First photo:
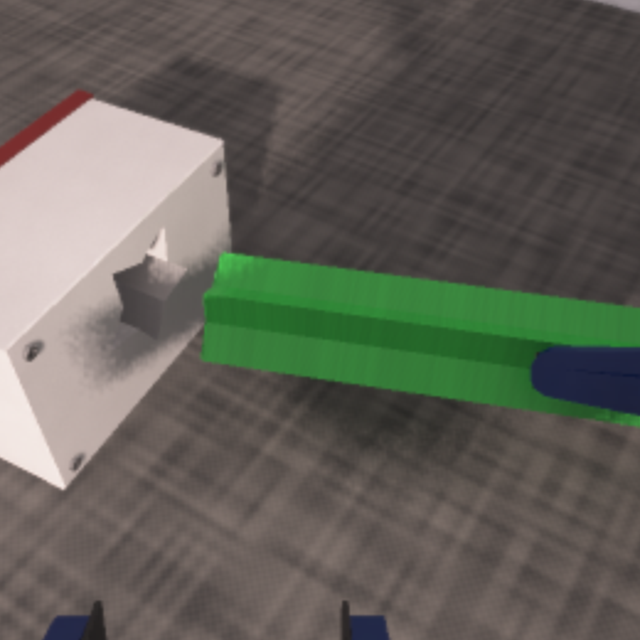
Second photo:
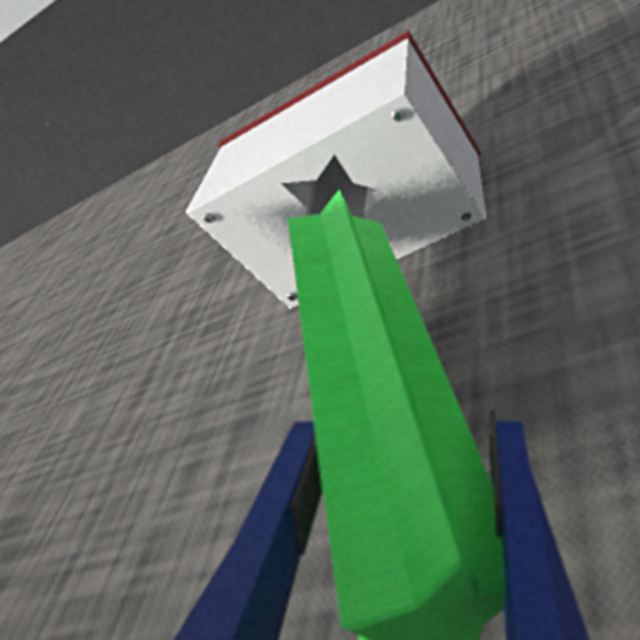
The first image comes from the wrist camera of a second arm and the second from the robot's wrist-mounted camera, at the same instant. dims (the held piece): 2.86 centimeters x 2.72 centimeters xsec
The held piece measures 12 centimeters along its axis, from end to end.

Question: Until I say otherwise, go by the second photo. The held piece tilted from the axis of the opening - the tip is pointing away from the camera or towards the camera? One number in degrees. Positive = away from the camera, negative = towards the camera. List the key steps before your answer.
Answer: Tip at [333, 233]
50 mm back along its center line: [359, 330]
If it were straight, that would be at [308, 358]
The difference has a component of 28.6 px towards the camera
At about 2.73 px/mm, that's 28.6 / 2.73 = 10.5 mm
Its back end leans asin(10.5 / 50) = 12° that way, so its tip points away from the camera
=> 12
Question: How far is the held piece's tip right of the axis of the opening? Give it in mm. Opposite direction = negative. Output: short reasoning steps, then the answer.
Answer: Tip at [333, 233], opening at [335, 202]
Gap along the axis ≈ 19.0 mm
Pushed straight in, it lands at [340, 198]
Its miss has a component of 4.7 px right
Scale that way ≈ 3.03 px/mm
Offset = 4.7 / 3.03 = 1.6 mm
=> 1.6
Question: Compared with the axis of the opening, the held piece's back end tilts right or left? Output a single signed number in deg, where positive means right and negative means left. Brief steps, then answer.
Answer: Tip at [333, 233]
50 mm back along its center line: [359, 330]
If it were straight, that would be at [308, 358]
The difference has a component of 43.4 px right
At about 4.18 px/mm, that's 43.4 / 4.18 = 10.4 mm
Its back end leans asin(10.4 / 50) = 12° that way, so its tip points left
=> 12
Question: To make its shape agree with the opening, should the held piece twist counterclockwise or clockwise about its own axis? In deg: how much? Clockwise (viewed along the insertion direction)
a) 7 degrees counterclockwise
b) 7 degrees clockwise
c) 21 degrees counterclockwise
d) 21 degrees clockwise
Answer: a
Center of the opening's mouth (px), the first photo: [147, 292]
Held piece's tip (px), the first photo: [213, 310]
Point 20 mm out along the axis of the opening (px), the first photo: [211, 318]
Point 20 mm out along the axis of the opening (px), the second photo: [327, 238]
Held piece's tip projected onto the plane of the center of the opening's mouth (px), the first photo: [152, 286]
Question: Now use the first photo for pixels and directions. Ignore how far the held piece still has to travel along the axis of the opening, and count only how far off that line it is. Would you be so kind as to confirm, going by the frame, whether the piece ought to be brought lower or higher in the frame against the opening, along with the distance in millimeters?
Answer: Lower, 1.9 mm
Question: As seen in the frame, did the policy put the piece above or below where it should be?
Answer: Above
